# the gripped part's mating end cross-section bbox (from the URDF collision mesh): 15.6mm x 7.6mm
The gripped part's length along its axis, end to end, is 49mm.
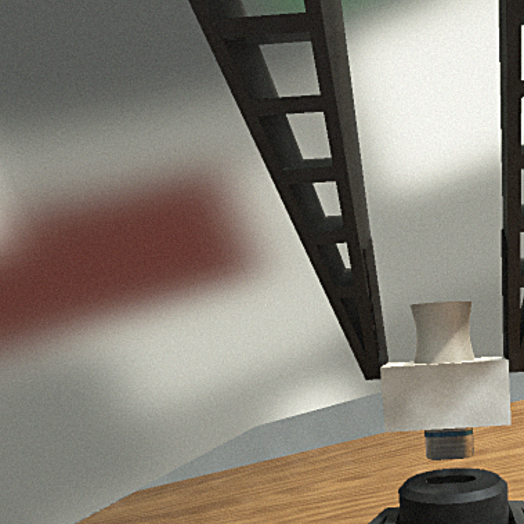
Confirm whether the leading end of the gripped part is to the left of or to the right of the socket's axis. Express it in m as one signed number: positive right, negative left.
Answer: 0.0003
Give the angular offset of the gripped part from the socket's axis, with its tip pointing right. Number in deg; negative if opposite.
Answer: 0
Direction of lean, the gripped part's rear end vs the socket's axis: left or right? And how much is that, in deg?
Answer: 0°
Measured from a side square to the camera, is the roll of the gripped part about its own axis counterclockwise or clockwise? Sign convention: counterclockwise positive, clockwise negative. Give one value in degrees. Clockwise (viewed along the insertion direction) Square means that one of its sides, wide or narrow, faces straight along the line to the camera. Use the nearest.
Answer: 0
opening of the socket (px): (450, 479)
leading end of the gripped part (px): (450, 456)
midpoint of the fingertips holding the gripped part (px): (445, 366)
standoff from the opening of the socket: 0.0074 m
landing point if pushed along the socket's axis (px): (451, 479)
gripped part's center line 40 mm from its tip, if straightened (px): (443, 332)
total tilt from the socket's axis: 0°
